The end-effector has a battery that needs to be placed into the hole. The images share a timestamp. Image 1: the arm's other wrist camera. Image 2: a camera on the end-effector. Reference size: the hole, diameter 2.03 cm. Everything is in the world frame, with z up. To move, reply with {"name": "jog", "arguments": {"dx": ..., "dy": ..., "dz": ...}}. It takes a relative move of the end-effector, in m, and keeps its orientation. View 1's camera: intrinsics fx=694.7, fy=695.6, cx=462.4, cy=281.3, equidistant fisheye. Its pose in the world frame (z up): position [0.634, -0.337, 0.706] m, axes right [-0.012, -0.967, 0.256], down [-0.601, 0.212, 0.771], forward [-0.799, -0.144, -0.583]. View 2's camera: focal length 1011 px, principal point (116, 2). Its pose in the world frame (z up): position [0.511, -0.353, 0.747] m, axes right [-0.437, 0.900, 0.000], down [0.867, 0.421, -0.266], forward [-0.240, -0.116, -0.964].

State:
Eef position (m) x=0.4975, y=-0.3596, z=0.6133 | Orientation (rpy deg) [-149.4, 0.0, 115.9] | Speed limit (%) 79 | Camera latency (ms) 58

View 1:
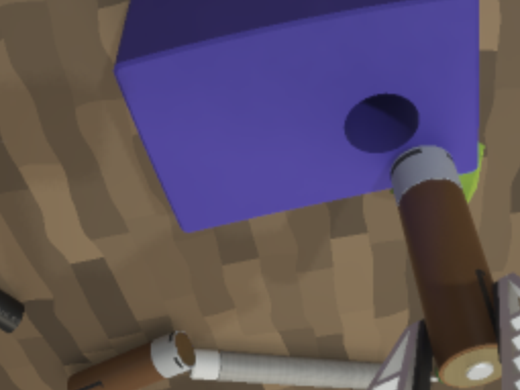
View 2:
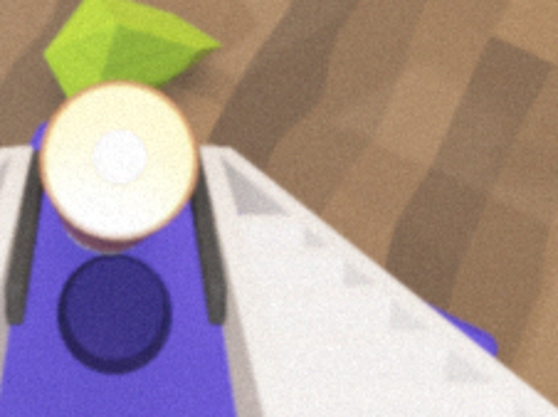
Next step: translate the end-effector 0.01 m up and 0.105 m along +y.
{"name": "jog", "arguments": {"dx": 0.0000, "dy": 0.1050, "dz": 0.0100}}
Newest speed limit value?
79%
